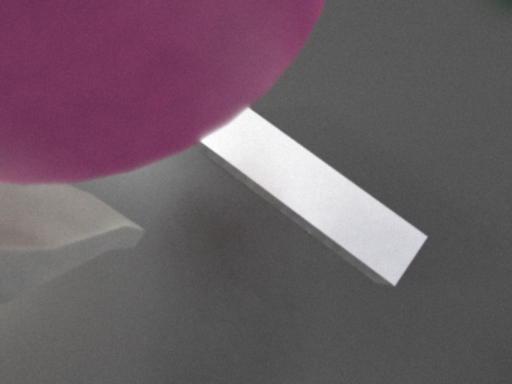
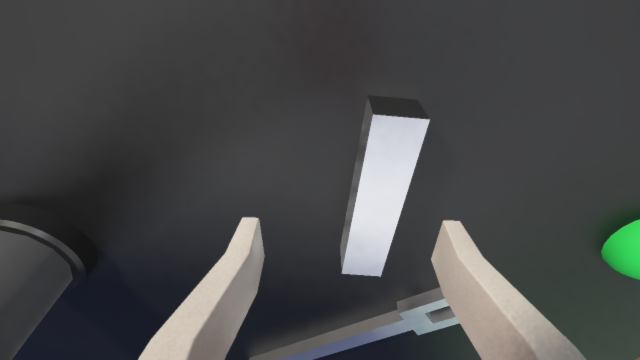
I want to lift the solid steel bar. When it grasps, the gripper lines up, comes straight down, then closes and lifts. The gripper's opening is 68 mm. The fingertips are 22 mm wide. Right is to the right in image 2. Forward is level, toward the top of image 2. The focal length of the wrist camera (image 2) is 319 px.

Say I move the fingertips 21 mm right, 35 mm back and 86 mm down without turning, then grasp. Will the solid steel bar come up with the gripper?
Yes.

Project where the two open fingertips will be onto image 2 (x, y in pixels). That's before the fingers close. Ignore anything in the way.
(319, 181) and (421, 182)
